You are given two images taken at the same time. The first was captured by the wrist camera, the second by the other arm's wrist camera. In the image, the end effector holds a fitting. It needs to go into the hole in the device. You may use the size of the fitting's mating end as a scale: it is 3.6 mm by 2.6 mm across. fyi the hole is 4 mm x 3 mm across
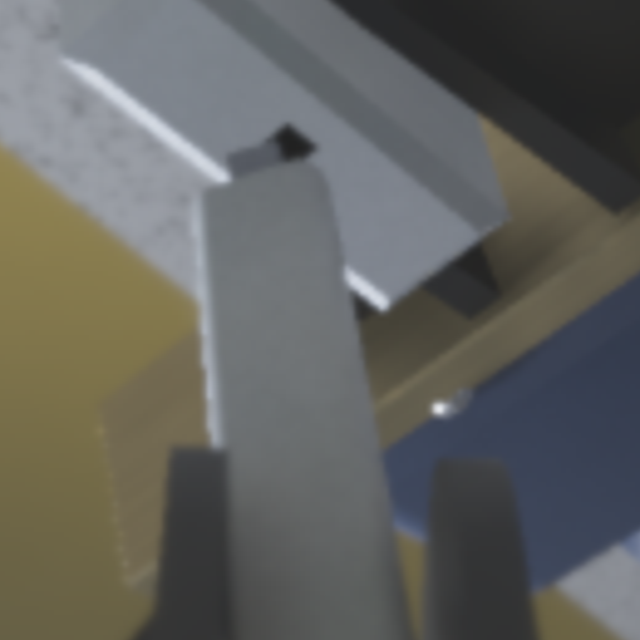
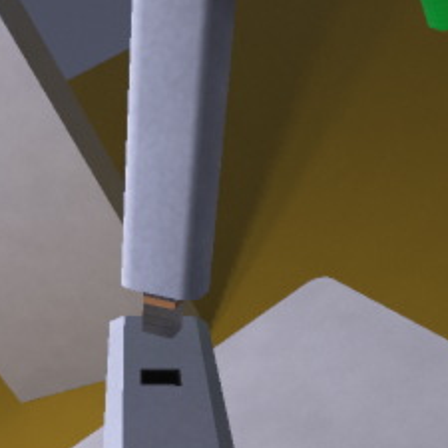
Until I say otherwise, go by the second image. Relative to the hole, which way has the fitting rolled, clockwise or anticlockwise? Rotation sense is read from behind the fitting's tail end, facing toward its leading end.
clockwise
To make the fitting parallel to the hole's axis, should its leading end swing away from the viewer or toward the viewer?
away
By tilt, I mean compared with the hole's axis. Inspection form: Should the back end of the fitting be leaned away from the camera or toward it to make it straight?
The back end should be leaned 2° toward the camera.
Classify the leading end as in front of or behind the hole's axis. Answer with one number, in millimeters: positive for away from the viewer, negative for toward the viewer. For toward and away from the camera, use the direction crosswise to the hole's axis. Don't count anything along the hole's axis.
3.1
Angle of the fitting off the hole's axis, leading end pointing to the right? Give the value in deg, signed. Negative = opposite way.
-1
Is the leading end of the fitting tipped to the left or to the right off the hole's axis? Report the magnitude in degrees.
left, 1°
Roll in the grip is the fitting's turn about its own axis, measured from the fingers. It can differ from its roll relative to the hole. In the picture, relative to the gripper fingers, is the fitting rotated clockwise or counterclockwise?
It's rotated counterclockwise.
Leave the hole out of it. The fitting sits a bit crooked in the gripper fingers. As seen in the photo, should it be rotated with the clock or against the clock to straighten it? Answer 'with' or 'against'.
with
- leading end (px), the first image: [257, 160]
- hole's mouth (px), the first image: [282, 152]
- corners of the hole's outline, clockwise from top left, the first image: [247, 157], [288, 124], [317, 147], [276, 180]
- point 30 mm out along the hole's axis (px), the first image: [328, 458]
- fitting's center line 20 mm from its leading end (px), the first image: [282, 348]
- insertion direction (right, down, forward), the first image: [0.01, -0.55, 0.83]
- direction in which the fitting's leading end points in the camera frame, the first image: [0.02, -0.52, 0.85]
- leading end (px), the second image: [161, 330]
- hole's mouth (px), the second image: [160, 376]
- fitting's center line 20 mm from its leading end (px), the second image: [173, 145]
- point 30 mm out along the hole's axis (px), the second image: [172, 86]
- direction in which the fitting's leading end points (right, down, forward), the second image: [0.00, 0.91, 0.42]
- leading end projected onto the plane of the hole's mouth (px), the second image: [160, 362]
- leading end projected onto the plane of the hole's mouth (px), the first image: [252, 127]
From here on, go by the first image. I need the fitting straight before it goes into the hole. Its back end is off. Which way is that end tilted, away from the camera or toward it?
Toward the camera.
